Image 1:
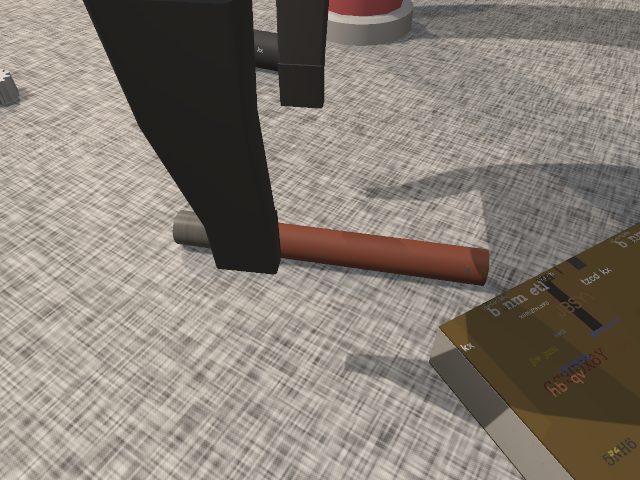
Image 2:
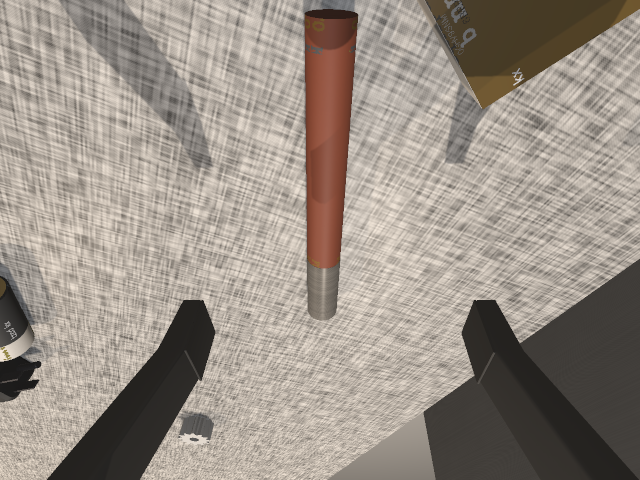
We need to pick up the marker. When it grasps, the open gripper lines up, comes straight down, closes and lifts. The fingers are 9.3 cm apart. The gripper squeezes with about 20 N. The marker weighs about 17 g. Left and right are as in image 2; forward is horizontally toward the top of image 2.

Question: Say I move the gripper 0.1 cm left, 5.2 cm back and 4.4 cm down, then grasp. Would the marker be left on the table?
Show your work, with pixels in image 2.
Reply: Open fingertips: [247, 308] and [416, 308]
Their height above the table: 0.9 cm
Way in: clear.
The fingers overlap it by 0.7 cm from their tips.
Width at the pads: 1.5 cm
Once gripped, the pads press on it about 5° from head-on.
Weight: about 17 g
Center of mass: [325, 206], 6.6 cm horizontally from the middle of where it's gripped
The pads can hold that.
Answer: No.
